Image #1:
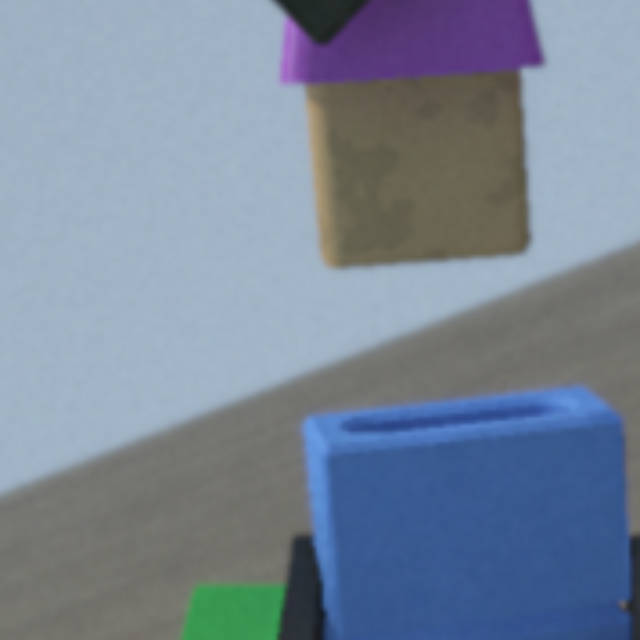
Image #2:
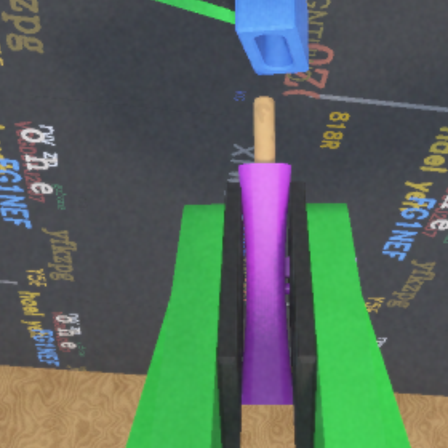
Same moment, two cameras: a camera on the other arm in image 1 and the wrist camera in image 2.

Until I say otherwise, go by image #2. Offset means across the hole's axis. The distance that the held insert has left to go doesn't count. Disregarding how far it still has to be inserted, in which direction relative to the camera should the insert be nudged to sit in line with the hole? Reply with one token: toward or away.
away
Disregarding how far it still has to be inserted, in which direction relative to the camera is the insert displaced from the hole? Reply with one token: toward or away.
toward
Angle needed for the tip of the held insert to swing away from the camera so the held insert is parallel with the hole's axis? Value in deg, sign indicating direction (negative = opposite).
0
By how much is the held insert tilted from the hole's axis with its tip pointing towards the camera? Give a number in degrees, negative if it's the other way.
0
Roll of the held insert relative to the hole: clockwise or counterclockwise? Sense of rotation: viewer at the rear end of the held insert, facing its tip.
Clockwise
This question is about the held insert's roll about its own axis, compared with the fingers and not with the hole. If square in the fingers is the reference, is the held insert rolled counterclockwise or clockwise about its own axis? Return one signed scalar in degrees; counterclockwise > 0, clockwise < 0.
0
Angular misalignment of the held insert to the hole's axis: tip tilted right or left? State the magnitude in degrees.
0°
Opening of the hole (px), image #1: (460, 414)
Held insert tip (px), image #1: (426, 259)
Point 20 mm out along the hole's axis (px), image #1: (431, 6)
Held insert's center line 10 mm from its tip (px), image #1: (410, 48)
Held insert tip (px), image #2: (264, 109)
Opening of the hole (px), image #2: (274, 53)
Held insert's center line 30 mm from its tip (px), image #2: (266, 345)
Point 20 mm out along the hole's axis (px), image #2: (276, 201)
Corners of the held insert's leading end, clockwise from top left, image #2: (254, 97), (273, 96), (273, 121), (255, 121)
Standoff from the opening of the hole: 8 mm
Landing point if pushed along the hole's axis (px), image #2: (263, 50)
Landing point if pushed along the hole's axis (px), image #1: (438, 422)
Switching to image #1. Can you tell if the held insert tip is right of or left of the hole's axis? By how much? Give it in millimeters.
Left, 1 mm
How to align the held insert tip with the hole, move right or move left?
Right
